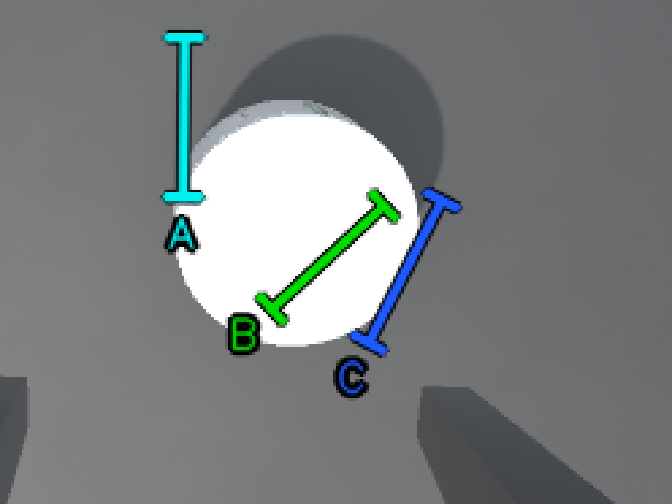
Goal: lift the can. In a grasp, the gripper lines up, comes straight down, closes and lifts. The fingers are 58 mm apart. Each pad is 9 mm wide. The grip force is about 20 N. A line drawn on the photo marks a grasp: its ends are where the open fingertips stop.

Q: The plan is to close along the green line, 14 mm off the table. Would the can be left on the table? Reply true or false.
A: true
